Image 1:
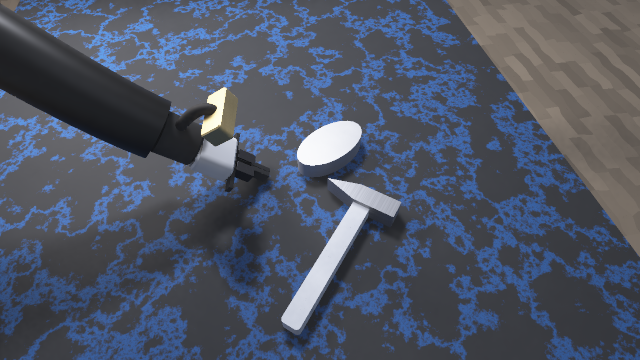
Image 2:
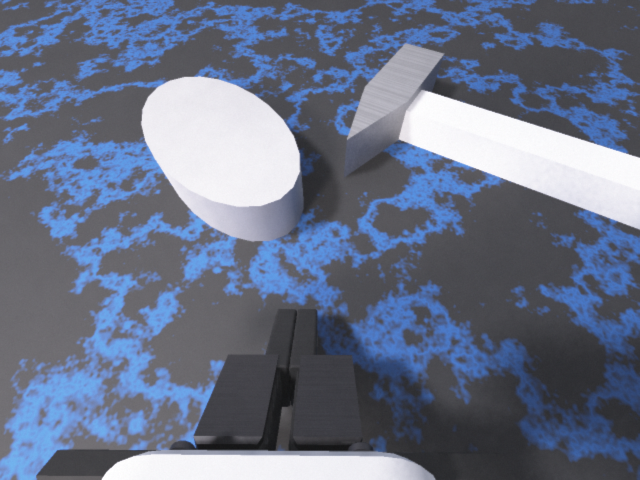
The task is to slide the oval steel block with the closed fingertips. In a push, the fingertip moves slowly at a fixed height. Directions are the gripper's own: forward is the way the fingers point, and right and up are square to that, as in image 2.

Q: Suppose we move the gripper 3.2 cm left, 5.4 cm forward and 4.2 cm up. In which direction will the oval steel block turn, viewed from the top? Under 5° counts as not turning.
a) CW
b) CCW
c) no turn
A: c

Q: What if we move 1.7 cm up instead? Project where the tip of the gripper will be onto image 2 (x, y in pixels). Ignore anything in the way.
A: (296, 287)
